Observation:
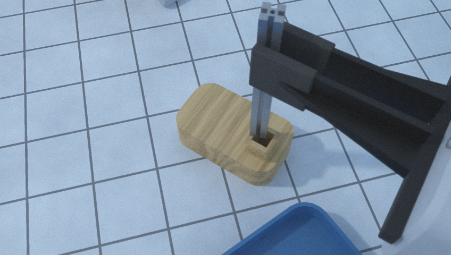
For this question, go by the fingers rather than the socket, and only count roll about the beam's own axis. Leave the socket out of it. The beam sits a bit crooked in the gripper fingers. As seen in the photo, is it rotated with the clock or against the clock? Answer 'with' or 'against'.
against
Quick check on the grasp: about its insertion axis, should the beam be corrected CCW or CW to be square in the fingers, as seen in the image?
CW
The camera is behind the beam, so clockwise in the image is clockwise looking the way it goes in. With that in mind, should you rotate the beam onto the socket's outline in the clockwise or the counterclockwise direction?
Rotate it in the clockwise direction.
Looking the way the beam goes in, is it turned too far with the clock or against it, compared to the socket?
Against it
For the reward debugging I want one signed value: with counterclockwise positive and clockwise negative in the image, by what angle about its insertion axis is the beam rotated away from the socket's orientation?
20°
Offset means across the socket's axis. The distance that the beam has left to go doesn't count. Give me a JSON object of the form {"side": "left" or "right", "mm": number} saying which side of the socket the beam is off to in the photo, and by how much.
{"side": "left", "mm": 3.1}
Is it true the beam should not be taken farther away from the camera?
Yes
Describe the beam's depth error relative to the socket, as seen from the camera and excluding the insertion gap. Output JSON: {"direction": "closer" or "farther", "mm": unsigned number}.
{"direction": "farther", "mm": 4.1}
